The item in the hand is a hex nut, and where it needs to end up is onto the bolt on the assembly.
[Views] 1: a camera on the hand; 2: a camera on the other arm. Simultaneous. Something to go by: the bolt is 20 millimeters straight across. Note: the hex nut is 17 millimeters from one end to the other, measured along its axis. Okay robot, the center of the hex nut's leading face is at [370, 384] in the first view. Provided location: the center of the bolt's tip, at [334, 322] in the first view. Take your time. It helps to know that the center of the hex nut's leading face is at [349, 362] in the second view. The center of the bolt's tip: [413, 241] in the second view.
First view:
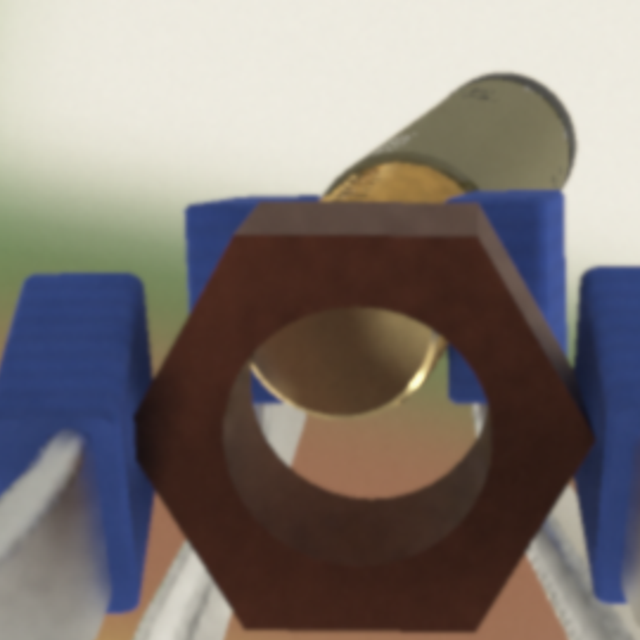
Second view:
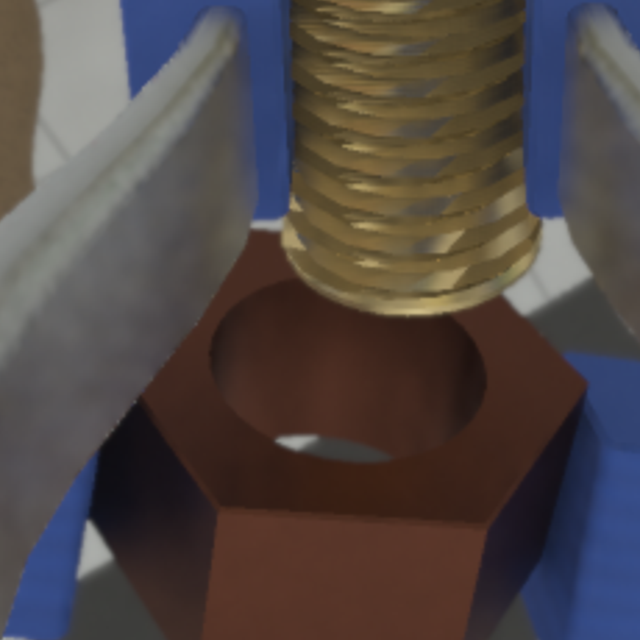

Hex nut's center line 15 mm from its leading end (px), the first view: [359, 431]
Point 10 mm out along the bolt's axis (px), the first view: [307, 350]
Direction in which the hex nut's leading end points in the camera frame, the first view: [0.04, -0.24, 0.97]
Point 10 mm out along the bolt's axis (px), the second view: [416, 348]
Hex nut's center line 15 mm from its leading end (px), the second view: [324, 510]
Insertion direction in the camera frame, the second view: [-0.01, -0.89, -0.46]
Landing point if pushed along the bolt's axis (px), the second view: [344, 270]
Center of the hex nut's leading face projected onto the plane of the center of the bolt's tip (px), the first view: [390, 358]

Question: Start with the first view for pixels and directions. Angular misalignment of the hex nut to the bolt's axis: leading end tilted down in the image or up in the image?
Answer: Down

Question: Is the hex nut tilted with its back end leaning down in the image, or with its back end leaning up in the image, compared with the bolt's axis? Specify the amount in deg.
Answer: Up, 2 deg

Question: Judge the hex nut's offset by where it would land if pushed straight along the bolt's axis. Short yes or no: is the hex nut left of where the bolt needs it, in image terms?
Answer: No

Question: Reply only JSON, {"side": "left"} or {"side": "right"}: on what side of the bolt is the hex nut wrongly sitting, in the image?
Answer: {"side": "right"}

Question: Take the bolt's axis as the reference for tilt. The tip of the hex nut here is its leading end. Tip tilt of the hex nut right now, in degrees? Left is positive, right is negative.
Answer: +9°

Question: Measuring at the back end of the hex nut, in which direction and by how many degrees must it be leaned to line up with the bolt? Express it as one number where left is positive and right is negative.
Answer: +9°

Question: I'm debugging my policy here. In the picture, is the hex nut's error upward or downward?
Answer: Downward
